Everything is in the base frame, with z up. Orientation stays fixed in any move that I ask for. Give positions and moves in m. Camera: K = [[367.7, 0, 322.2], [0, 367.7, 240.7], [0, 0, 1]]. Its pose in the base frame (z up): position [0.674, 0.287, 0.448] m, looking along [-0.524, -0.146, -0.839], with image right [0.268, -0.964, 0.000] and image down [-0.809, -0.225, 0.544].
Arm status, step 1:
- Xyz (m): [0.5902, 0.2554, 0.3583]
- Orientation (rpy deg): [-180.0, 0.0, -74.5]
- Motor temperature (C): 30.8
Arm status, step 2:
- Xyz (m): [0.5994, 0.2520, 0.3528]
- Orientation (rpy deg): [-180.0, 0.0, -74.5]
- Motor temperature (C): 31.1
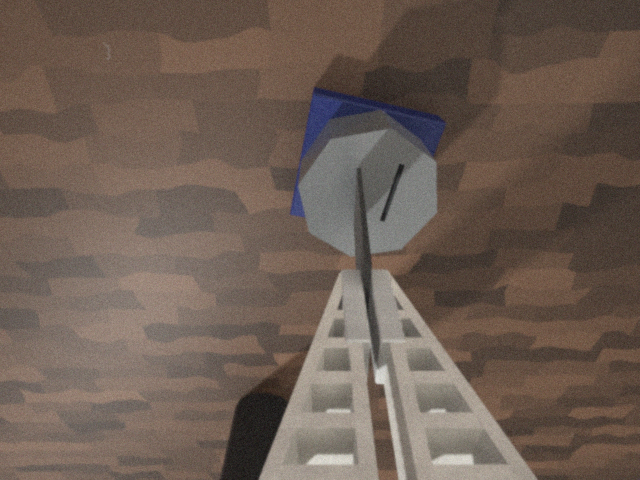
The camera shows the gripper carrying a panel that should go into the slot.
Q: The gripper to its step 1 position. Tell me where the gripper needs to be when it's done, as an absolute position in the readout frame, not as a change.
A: [0.5902, 0.2554, 0.3583]
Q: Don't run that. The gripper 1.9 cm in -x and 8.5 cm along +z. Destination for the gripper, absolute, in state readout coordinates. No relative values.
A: [0.5804, 0.2520, 0.4378]
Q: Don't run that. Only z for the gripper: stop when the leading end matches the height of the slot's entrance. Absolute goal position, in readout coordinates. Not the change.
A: [0.5994, 0.2520, 0.3514]
